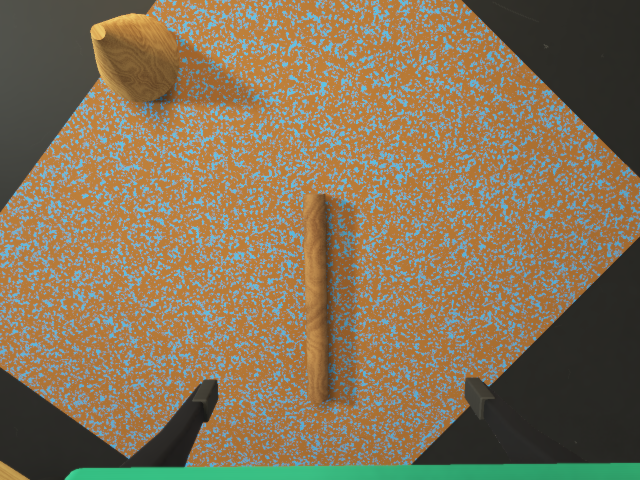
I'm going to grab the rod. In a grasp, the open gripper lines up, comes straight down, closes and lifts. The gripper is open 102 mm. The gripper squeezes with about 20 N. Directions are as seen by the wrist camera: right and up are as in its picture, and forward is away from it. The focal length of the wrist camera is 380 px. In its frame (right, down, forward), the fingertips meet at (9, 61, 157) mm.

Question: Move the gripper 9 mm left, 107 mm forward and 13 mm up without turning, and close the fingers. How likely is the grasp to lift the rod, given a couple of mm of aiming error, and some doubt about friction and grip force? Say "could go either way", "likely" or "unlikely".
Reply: unlikely

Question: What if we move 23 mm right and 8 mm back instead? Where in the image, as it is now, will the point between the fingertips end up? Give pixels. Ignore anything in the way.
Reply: (402, 396)

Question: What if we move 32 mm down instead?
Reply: (341, 466)

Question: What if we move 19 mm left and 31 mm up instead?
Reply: (295, 313)

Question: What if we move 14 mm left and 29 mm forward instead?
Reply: (309, 365)
